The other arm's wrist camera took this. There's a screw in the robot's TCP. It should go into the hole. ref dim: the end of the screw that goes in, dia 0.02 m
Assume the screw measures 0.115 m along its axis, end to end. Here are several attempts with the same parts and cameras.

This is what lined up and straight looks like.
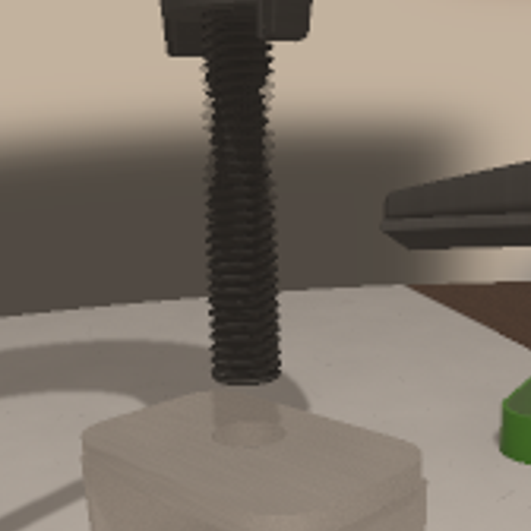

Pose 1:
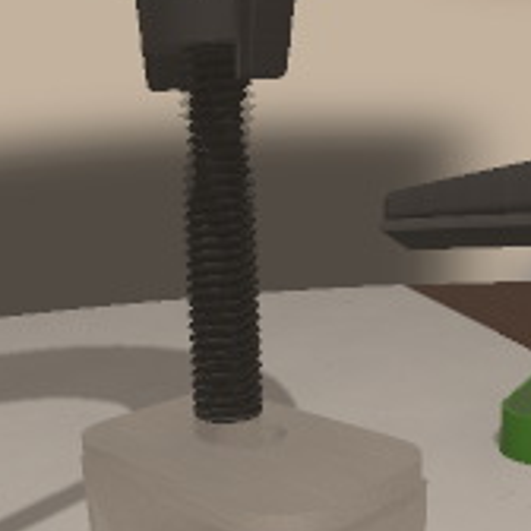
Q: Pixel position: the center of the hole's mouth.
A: (249, 433)

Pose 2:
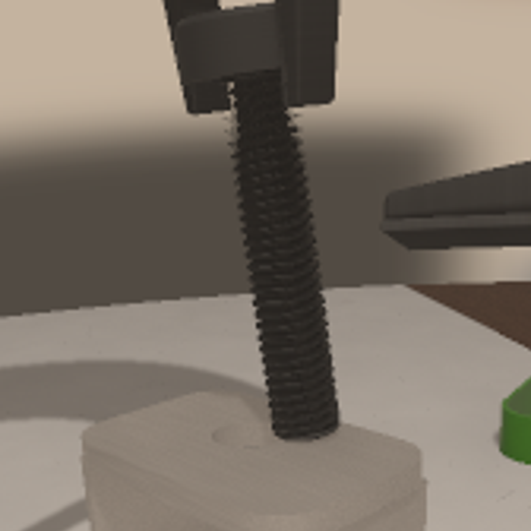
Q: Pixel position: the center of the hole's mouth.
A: (249, 433)

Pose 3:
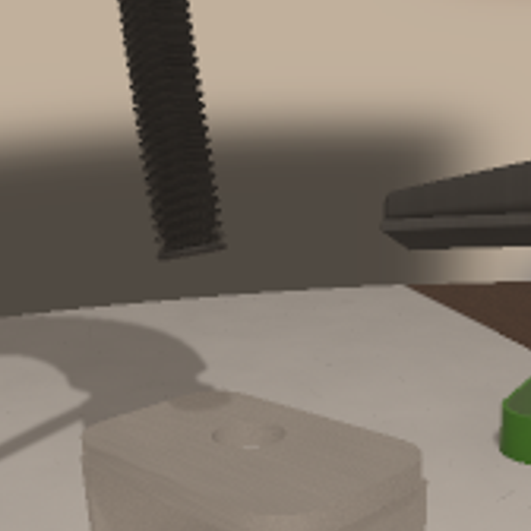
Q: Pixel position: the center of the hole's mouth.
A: (249, 433)

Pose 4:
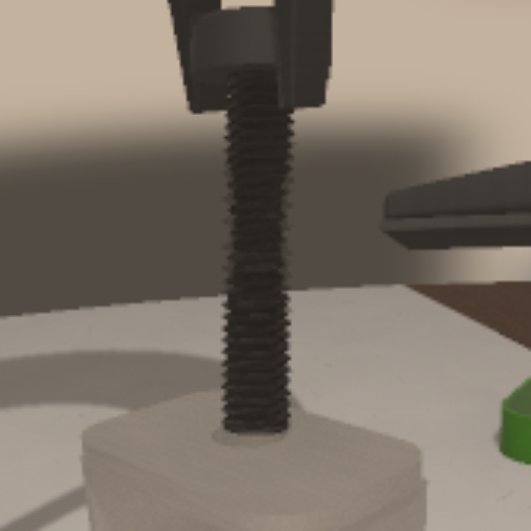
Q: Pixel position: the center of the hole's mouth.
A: (249, 433)

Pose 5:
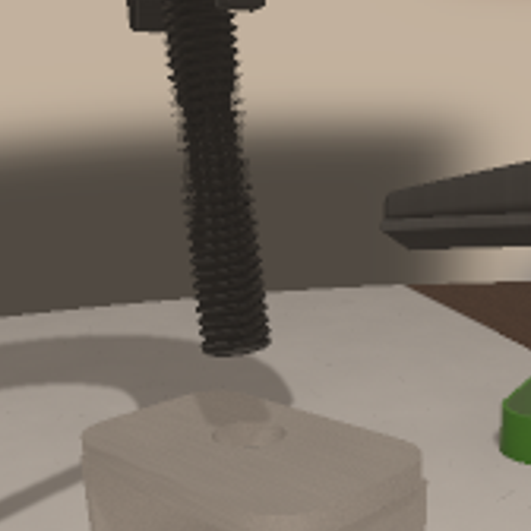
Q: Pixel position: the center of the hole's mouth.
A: (249, 433)

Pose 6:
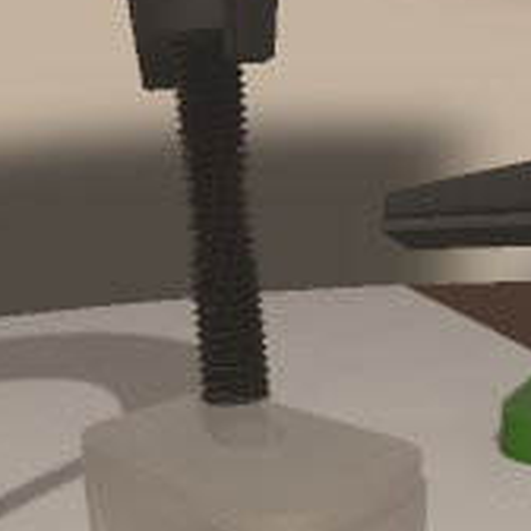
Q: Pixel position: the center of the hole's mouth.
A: (249, 433)

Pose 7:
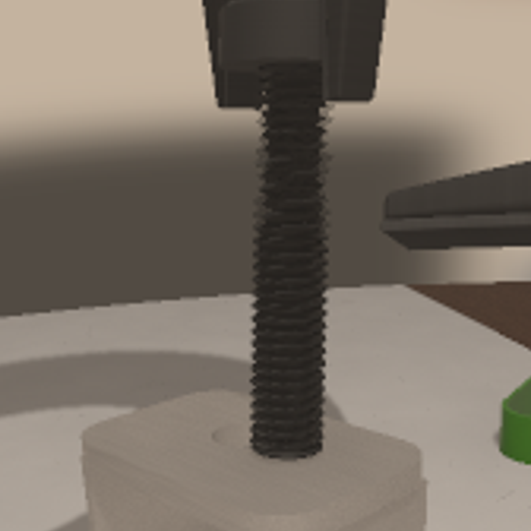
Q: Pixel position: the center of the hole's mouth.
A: (249, 433)
